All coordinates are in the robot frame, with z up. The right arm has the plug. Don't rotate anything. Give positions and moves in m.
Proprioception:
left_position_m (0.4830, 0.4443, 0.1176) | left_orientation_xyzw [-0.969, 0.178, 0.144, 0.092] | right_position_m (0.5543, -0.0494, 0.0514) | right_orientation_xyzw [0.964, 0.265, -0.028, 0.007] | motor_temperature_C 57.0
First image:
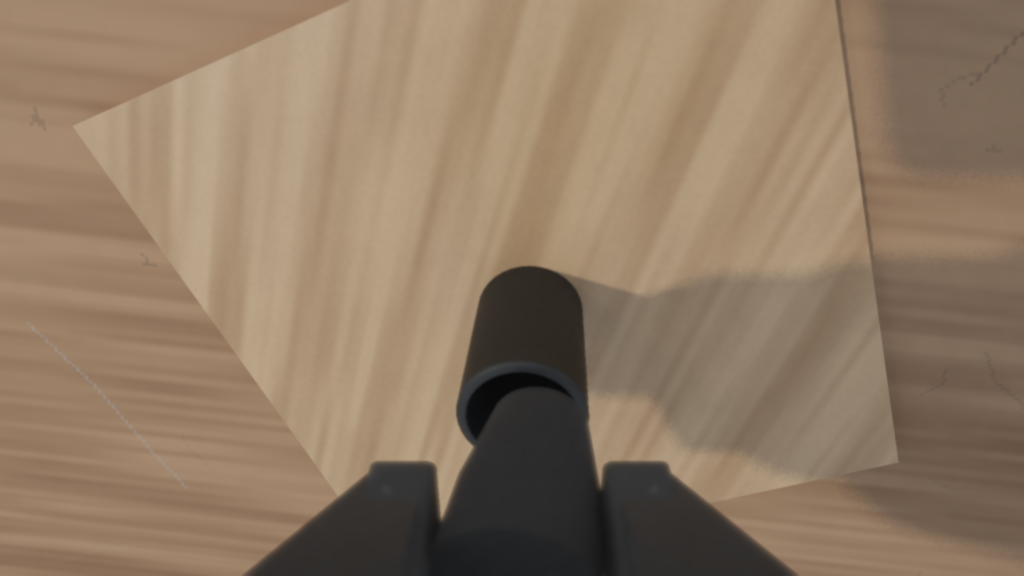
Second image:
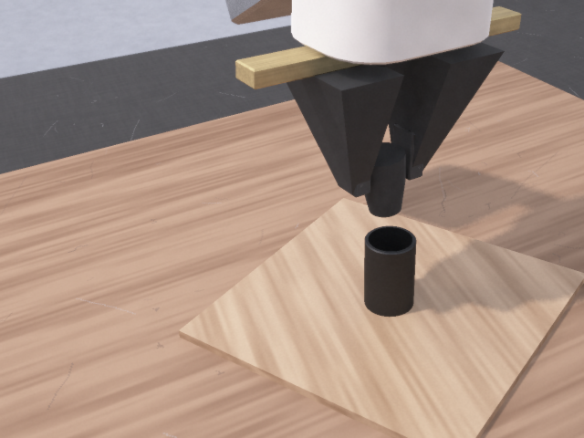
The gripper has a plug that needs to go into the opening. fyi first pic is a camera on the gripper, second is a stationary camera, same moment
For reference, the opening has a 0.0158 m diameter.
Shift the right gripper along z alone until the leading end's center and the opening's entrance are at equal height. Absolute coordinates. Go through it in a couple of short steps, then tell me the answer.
Now at (0.5543, -0.0494, 0.0514)
Move by (0.0000, 0.0000, -0.0088)
x: 0.5543 + 0.0000 = 0.5543
y: -0.0494 + 0.0000 = -0.0494
z: 0.0514 - 0.0088 = 0.0426
Answer: (0.5543, -0.0494, 0.0426)
